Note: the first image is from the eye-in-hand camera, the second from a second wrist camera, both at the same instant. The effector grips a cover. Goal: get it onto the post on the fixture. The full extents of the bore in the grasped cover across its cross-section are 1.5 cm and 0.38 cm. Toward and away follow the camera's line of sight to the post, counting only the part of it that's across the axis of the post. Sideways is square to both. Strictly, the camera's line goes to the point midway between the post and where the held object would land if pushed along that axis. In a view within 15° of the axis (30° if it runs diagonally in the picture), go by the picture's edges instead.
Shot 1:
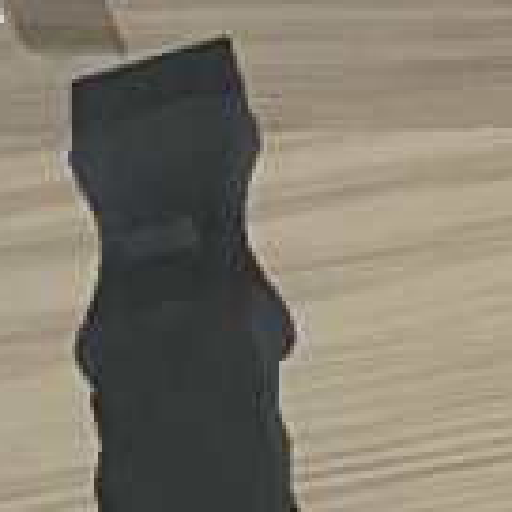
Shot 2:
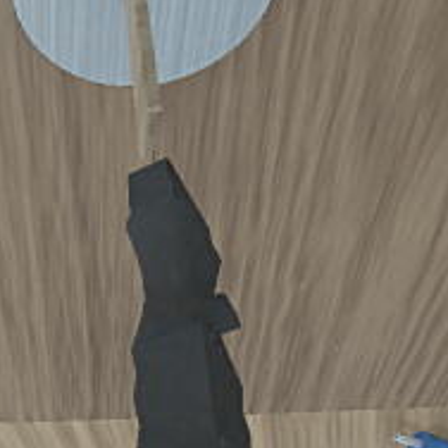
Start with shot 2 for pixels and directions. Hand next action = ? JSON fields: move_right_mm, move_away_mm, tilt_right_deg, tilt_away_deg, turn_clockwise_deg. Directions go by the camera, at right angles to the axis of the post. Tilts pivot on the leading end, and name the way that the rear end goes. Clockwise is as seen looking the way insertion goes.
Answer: {"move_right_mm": -1.8, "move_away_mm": -8.0, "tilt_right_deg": 1, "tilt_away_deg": 11, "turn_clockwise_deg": 30}
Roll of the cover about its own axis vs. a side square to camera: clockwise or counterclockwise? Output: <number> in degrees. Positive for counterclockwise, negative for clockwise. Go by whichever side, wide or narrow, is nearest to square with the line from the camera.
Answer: 20
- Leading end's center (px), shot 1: (156, 83)
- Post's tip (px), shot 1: (73, 58)
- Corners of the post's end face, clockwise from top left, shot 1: (22, 48), (126, 52), (122, 68), (19, 64)
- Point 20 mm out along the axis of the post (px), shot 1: (109, 153)
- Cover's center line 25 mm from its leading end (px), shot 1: (170, 219)
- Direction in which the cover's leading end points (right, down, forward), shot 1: [0.07, -0.68, 0.73]
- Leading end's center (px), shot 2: (169, 202)
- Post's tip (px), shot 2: (151, 136)
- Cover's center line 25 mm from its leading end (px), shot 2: (178, 288)
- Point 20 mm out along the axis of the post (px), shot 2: (160, 214)
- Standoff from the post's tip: 10.1 mm
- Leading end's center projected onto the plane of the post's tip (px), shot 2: (164, 165)
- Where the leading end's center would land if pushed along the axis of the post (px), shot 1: (136, 38)
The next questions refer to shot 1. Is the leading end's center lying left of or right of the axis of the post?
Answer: Right
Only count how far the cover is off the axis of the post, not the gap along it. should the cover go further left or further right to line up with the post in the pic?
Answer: further left
